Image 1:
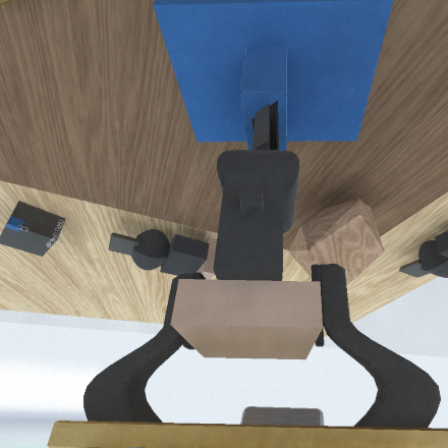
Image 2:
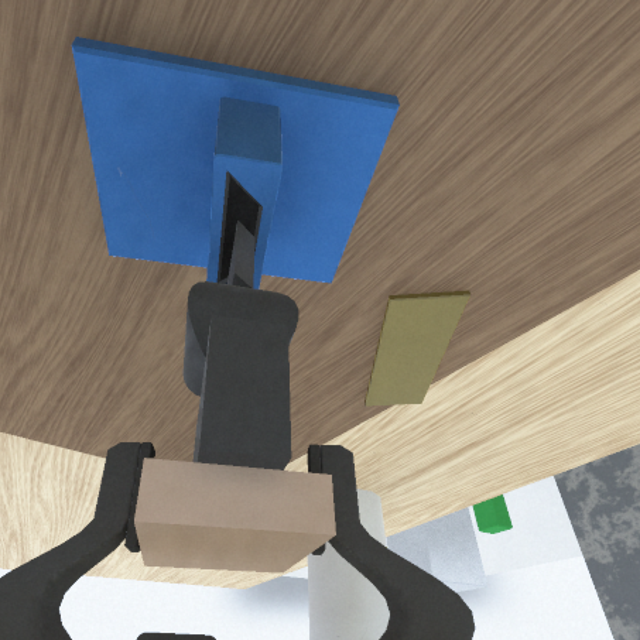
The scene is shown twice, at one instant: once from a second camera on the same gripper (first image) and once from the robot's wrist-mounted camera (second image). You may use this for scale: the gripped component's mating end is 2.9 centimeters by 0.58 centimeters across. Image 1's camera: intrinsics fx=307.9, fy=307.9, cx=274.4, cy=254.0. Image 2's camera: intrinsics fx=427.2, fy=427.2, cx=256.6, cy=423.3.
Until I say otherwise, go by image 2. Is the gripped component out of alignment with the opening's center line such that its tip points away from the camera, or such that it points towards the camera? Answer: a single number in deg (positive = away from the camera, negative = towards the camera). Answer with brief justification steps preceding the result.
Tip at (240, 260)
50 mm back along its center line: (232, 397)
If it were straight, that would be at (234, 395)
The difference has a component of 2.5 px away from the camera
At about 2.21 px/mm, that's 2.5 / 2.21 = 1.1 mm
Its back end leans asin(1.1 / 50) = 1° that way, so its tip points towards the camera
Answer: -1
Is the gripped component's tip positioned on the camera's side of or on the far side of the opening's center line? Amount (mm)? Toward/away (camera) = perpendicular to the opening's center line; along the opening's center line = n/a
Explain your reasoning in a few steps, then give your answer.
Image 2: tip at (240, 260), opening at (239, 239)
Image 1: tip at (263, 132), opening at (266, 140)
Let g be the gap along the axis, d the offset away from image 2's camera, and s the offset to the right in image 2
s ≈ 0.6 mm
In image 2 it looks 6.2 mm out along the axis: 0.6 g + 0.8 d = 6.2
In image 1 it looks -3.2 mm out along the axis: 0.67 g - 0.73 d + 0.13 s = -3.2
Solving: g = 2.0 mm, d = 6.3 mm
Answer: 6.3 mm to the far side
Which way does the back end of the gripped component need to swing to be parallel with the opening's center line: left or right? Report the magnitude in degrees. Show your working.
Tip at (240, 260)
50 mm back along its center line: (232, 397)
If it were straight, that would be at (234, 395)
The difference has a component of 1.8 px left
At about 3.98 px/mm, that's 1.8 / 3.98 = 0.5 mm
Its back end leans asin(0.5 / 50) = 1° that way, so its tip points right
Answer: 1 degree right
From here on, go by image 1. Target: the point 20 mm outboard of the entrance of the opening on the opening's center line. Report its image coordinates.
(264, 175)
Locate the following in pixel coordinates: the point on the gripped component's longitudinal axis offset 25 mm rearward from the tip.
(260, 176)
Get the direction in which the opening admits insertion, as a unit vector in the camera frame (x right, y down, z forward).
[0.02, -0.89, 0.46]
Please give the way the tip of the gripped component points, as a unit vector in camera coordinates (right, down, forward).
[0.02, -0.87, 0.48]
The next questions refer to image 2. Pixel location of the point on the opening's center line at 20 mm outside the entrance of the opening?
(237, 286)
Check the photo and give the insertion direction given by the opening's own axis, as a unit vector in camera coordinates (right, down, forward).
[0.01, -0.86, 0.50]
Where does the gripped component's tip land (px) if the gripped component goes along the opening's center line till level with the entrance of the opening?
(240, 256)
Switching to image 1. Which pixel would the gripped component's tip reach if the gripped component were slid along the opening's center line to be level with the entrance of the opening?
(263, 129)
